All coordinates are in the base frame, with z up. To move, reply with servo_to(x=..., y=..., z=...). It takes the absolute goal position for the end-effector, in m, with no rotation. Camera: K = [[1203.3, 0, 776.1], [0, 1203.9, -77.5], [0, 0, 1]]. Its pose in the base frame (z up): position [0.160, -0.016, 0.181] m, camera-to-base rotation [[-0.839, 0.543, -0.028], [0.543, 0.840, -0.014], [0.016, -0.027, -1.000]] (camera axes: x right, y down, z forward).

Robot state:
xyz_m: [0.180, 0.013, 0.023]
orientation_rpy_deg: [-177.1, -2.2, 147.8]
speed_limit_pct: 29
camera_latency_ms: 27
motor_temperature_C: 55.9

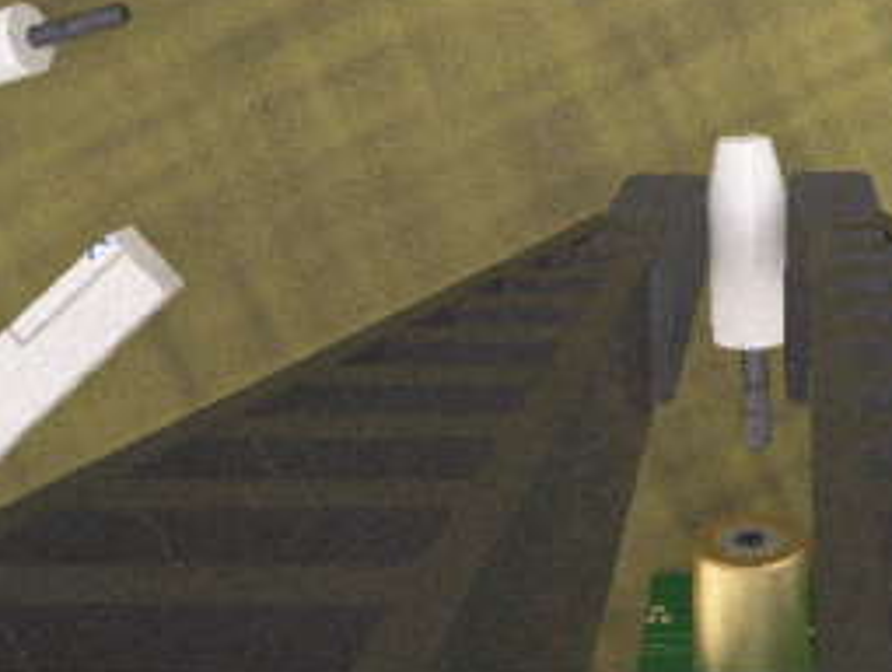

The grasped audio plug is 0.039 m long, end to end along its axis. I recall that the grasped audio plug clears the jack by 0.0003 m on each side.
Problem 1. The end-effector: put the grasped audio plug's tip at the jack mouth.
servo_to(x=0.188, y=0.023, z=0.021)
